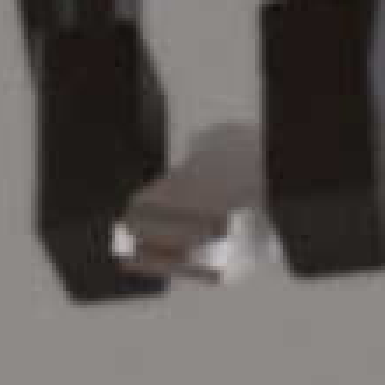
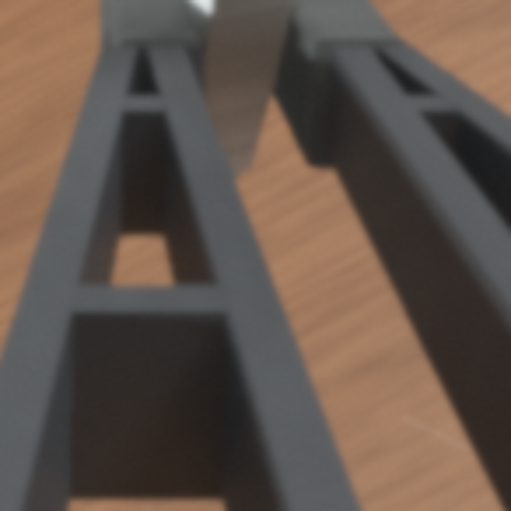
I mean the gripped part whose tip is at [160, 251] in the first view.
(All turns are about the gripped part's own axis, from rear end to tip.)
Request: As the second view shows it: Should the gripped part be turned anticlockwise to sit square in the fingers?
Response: no
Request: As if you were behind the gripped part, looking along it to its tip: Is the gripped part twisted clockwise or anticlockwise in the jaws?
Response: anticlockwise
